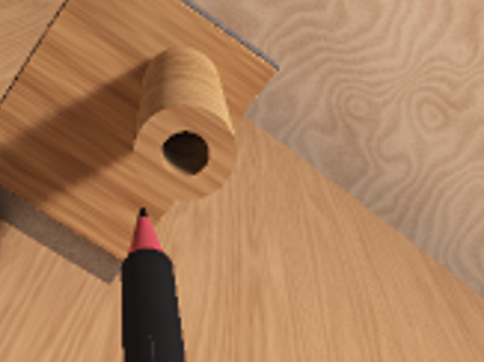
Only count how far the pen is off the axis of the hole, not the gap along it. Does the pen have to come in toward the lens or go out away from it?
in
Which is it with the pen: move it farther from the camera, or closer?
Move it closer to the camera, 11 mm.
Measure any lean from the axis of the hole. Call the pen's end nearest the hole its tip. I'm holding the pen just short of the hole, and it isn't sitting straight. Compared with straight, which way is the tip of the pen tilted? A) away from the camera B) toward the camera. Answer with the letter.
B
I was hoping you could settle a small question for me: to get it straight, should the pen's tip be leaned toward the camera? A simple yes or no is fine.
No
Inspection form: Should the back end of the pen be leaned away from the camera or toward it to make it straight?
The back end should be leaned 3° toward the camera.
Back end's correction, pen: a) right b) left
b
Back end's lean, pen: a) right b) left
a
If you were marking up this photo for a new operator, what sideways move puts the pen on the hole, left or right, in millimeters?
Right, 9 mm
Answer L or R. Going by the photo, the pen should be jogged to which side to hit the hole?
R
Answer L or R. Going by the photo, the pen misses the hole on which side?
L
